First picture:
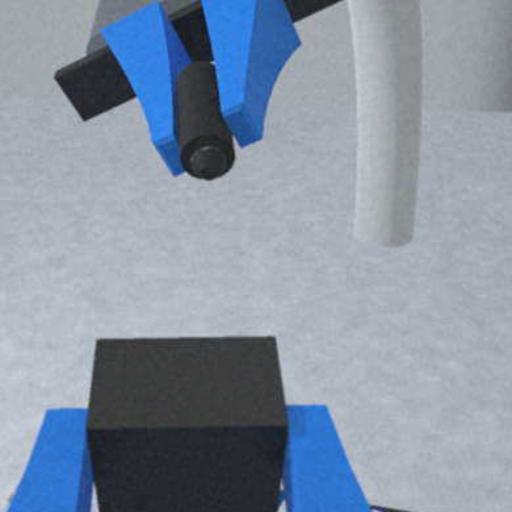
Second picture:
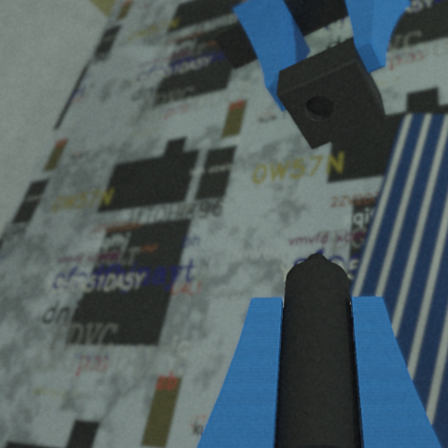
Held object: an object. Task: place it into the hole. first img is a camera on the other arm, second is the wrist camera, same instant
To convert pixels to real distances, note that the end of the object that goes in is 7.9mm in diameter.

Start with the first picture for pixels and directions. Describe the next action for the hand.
Swing the object's rear end 3° away from the viewer, pivoting on its tip. Shift the object 2.0 mm to the left and 1.3 mm toward the viewer. Then push it straight in.

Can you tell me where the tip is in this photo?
(209, 173)

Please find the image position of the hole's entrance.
(210, 377)

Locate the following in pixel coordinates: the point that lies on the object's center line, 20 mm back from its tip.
(204, 124)

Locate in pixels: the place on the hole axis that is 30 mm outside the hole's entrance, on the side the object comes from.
(204, 251)

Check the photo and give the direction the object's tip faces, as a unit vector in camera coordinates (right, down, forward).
[0.03, 0.64, -0.76]

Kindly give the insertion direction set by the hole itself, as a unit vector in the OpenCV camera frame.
[0.01, 0.61, -0.79]

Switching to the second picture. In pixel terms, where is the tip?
(316, 259)

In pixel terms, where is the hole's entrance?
(319, 108)

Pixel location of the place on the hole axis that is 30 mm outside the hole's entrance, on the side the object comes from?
(320, 170)

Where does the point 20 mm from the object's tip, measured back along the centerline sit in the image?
(317, 342)

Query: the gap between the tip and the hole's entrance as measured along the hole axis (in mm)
57.9

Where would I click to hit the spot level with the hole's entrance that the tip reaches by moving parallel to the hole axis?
(315, 114)

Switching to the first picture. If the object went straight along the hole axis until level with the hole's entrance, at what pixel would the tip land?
(222, 382)

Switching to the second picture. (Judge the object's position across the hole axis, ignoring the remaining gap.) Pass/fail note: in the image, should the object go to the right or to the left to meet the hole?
To the right

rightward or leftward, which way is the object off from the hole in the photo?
leftward
